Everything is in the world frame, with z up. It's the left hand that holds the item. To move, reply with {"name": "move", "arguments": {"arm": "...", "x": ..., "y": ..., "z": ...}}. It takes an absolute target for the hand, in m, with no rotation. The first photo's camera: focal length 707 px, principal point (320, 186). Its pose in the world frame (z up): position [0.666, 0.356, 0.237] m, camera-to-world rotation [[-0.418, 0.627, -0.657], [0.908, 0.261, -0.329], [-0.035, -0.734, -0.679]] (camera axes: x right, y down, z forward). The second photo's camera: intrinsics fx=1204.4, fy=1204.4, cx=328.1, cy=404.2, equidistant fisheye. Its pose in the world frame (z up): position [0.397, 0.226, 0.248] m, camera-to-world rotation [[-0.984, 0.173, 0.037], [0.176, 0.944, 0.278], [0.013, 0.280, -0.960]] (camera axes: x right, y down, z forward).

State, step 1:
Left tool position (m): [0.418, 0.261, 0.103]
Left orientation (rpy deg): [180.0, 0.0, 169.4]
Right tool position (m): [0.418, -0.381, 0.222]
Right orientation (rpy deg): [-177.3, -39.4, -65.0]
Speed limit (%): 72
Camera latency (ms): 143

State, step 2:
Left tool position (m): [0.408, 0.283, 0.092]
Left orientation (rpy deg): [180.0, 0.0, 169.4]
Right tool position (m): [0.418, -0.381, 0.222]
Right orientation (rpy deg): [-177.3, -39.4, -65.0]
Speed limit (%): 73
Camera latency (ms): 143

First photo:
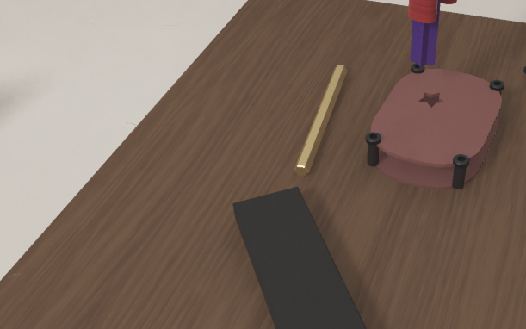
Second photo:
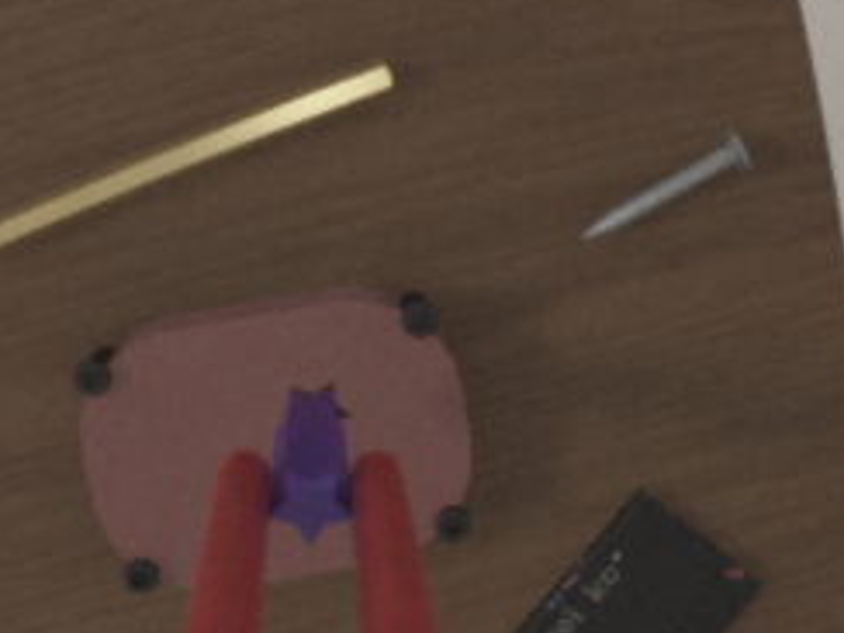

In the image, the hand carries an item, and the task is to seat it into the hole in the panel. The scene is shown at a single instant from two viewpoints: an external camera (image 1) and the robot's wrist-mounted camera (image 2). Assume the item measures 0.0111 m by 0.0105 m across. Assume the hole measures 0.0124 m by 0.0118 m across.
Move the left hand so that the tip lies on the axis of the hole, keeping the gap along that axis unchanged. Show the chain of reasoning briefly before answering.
Now at [0.408, 0.283, 0.092]
Move by [0.000, 0.005, 0.000]
x: 0.408 + 0.000 = 0.408
y: 0.283 + 0.005 = 0.288
z: 0.092 + 0.000 = 0.092
Final answer: {"name": "move", "arguments": {"arm": "left", "x": 0.408, "y": 0.288, "z": 0.092}}

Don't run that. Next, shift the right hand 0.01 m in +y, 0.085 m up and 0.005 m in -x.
{"name": "move", "arguments": {"arm": "right", "x": 0.413, "y": -0.371, "z": 0.307}}
